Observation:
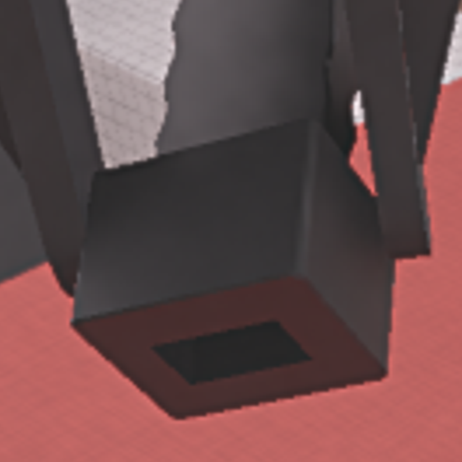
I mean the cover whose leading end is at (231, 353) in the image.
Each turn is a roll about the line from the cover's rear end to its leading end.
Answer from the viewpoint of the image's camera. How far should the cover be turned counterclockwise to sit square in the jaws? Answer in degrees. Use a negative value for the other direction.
-19
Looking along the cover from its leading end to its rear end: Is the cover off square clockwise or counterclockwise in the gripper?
Counterclockwise
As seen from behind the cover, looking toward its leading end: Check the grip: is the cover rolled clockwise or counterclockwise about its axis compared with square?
Clockwise
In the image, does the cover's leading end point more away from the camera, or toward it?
Toward
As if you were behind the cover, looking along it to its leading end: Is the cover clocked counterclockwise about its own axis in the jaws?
No
